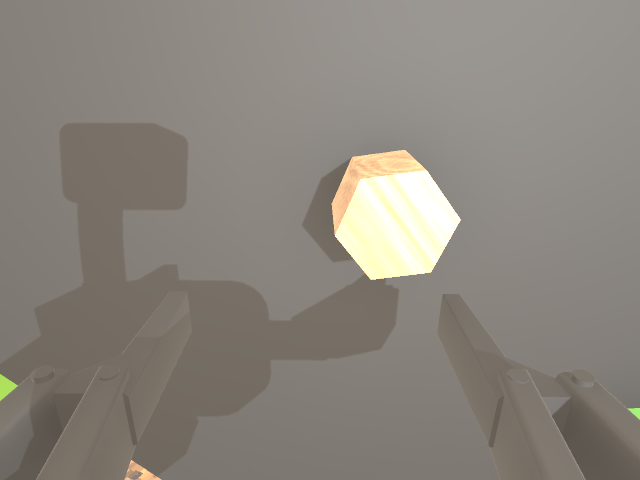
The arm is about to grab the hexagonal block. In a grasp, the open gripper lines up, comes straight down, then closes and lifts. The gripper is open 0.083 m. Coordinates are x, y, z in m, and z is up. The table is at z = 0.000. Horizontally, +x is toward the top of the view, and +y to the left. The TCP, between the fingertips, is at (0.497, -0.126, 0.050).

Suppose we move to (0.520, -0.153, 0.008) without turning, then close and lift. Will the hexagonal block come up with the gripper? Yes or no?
Yes

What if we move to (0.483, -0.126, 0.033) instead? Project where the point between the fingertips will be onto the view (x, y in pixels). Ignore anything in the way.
(314, 321)

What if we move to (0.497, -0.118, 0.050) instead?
(289, 313)

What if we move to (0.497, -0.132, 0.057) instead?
(332, 325)

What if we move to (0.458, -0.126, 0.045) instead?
(315, 393)

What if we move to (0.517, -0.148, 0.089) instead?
(409, 328)

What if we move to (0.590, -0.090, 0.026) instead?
(193, 4)

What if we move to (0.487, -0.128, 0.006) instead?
(319, 279)
